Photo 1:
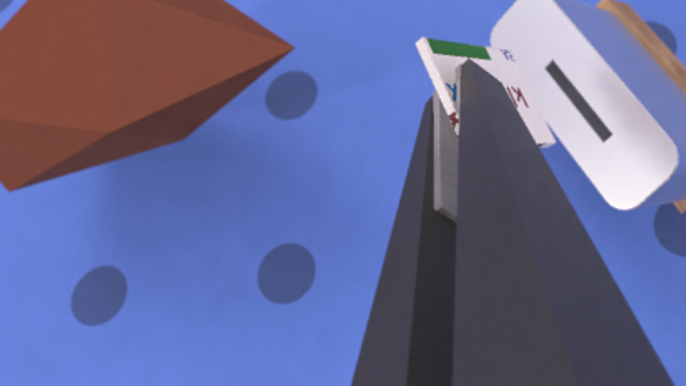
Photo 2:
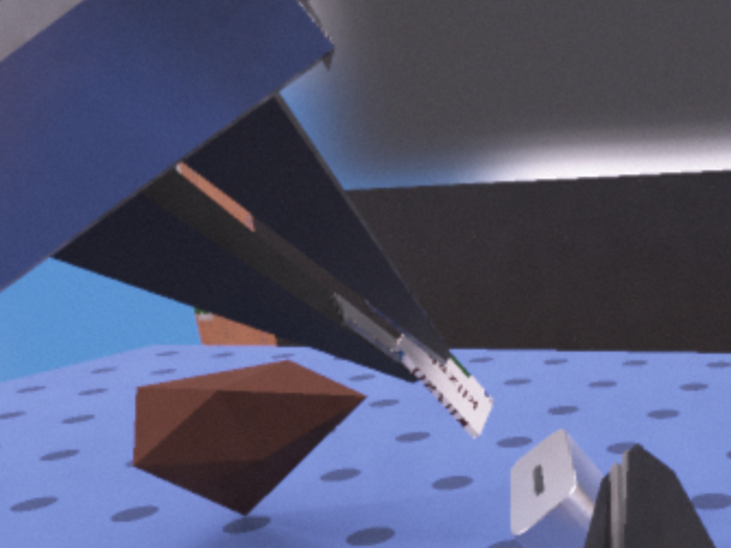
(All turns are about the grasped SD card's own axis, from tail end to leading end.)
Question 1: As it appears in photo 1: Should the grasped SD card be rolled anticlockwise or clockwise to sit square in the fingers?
Anticlockwise
